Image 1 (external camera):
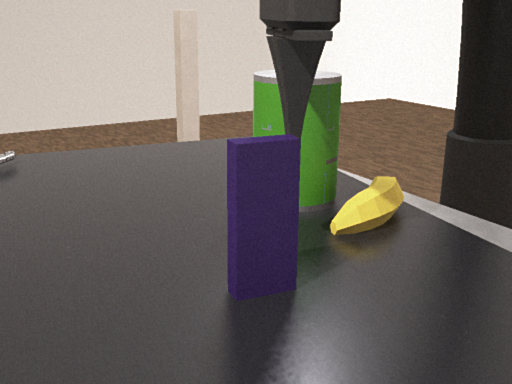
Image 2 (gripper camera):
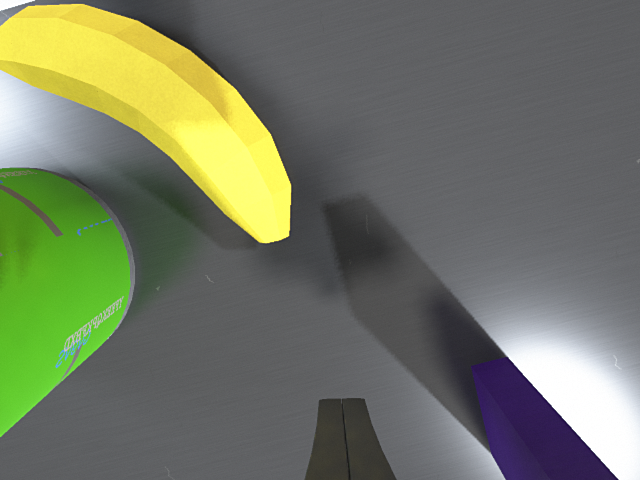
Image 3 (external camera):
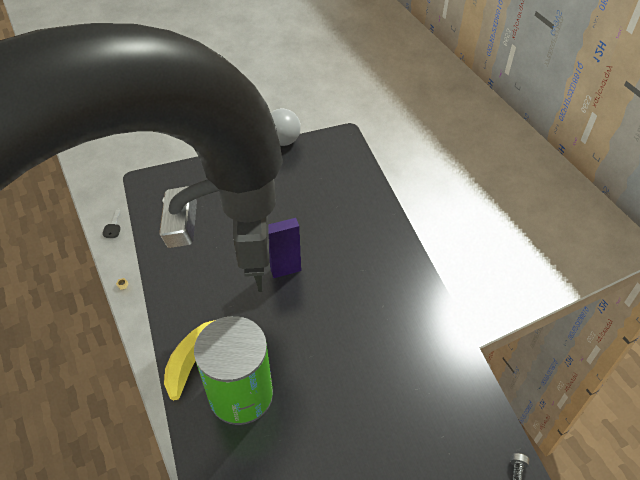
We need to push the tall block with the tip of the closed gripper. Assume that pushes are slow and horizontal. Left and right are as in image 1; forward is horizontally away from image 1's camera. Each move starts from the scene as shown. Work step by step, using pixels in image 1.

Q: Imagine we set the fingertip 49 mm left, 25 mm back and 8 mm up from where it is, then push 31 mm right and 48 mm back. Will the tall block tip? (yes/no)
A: Center of mass: (263, 217)
Path: (217, 173) to (267, 196)
The push is 61 mm up, and the edge of the base is 8 mm past the center of mass.
Tipping takes table friction over about 0.1, and most tables have more.
Answer: yes

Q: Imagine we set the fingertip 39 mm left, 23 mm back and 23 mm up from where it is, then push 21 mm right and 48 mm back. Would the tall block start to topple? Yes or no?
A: Center of mass: (263, 217)
Path: (233, 149) to (267, 169)
The push is 76 mm up, and the edge of the base is 7 mm past the center of mass.
Tipping takes table friction over about 0.1, and most tables have more.
Answer: Yes
